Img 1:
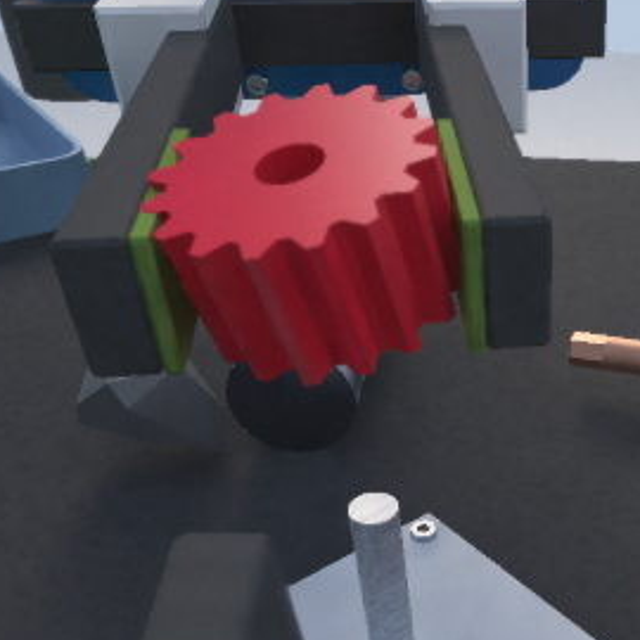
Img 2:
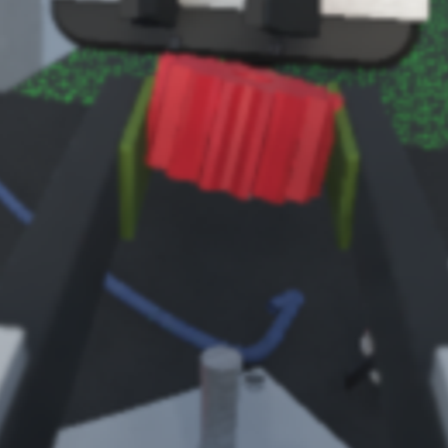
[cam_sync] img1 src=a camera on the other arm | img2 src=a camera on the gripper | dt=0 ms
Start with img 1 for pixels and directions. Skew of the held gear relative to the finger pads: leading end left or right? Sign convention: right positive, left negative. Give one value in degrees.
10.8
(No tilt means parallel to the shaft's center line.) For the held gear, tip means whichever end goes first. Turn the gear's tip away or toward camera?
toward
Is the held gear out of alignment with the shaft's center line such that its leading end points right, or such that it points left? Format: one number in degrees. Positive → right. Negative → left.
11.4
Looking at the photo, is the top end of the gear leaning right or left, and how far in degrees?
Left, 11.4°
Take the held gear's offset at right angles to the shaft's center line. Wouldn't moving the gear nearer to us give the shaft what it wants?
No
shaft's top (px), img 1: [373, 507]
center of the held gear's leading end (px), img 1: [340, 290]
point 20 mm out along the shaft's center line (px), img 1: [357, 400]
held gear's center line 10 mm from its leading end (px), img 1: [314, 224]
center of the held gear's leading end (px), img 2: [229, 171]
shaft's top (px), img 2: [221, 358]
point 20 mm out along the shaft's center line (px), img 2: [225, 274]
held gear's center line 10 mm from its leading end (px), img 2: [241, 120]
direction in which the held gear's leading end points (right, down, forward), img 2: [-0.22, 0.97, 0.04]
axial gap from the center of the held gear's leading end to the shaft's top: 39.3 mm
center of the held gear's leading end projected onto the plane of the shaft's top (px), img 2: [222, 344]
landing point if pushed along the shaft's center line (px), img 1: [374, 526]
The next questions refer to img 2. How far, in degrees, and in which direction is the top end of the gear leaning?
10.9° to the right
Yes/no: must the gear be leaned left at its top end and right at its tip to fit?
yes
